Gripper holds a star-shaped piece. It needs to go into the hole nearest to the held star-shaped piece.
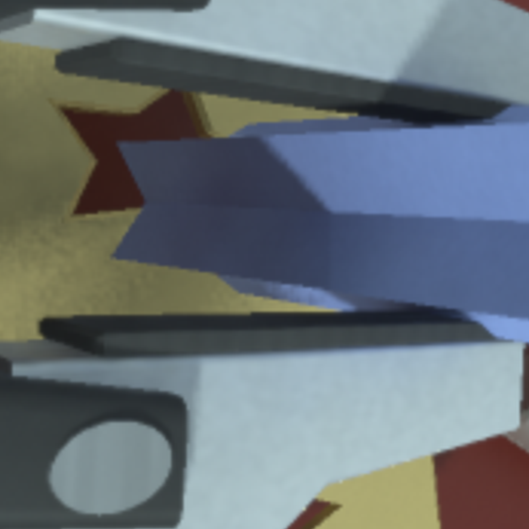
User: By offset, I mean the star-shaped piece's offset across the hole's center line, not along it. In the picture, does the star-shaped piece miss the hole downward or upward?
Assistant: It misses downward in the picture.

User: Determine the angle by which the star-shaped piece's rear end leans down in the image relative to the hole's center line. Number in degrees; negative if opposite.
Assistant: 5

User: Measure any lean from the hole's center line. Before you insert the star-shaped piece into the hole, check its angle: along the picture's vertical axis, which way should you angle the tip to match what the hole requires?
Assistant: Down

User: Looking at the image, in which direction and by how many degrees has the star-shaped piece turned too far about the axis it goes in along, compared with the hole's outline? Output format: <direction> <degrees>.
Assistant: clockwise 7

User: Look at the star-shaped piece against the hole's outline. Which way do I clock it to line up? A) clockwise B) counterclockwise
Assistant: B

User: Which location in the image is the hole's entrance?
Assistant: [162, 160]

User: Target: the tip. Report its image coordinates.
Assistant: [210, 206]

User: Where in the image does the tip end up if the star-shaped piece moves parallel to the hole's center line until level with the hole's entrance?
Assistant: [171, 213]

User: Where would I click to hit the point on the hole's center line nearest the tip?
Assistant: [202, 149]
